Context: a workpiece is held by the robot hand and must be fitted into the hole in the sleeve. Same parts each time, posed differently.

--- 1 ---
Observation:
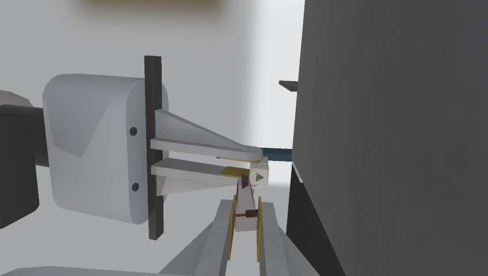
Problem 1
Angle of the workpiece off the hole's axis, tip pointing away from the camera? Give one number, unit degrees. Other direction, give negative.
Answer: -4
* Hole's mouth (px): (258, 177)
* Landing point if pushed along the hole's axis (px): (243, 175)

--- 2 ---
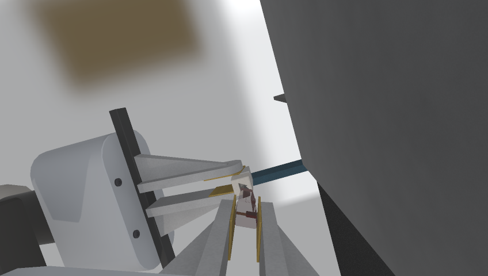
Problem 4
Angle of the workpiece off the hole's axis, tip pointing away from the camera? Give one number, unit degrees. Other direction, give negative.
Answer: 3
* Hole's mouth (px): (242, 186)
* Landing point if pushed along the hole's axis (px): (245, 187)
